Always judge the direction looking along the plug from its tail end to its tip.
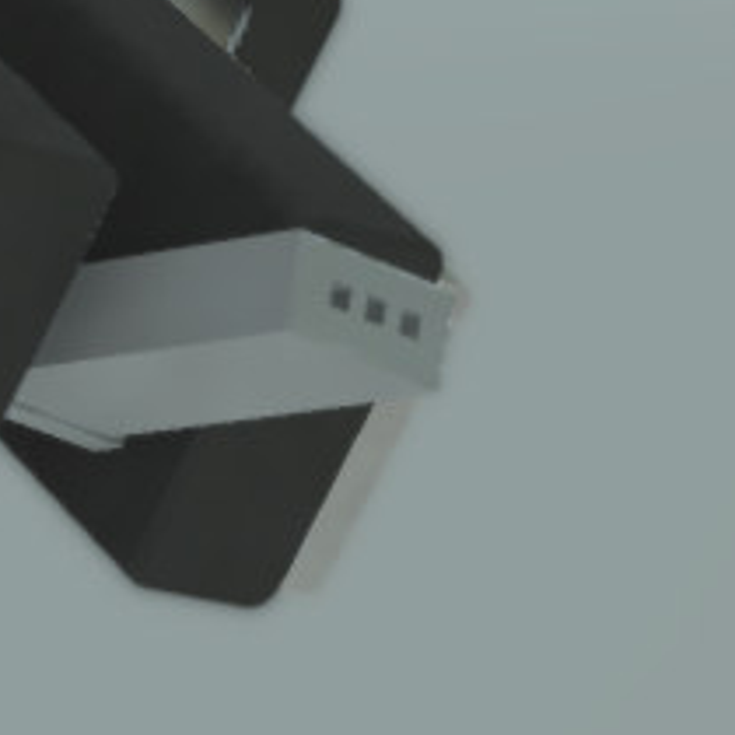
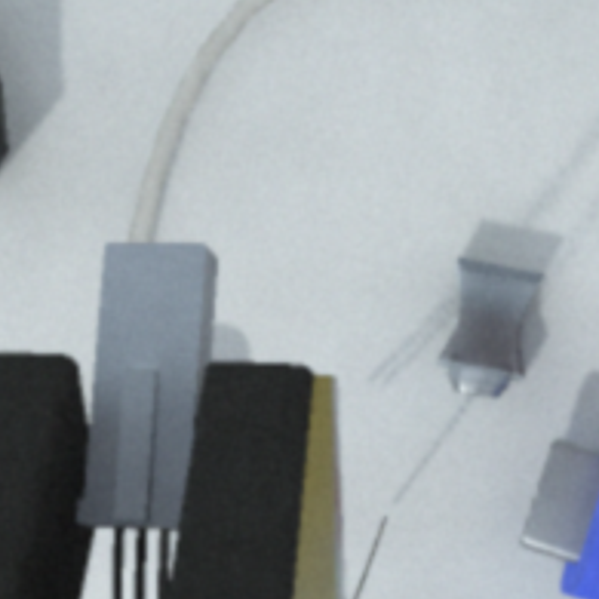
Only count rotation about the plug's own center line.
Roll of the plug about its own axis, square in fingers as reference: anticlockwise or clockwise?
Anticlockwise
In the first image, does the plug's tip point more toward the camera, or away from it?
Toward
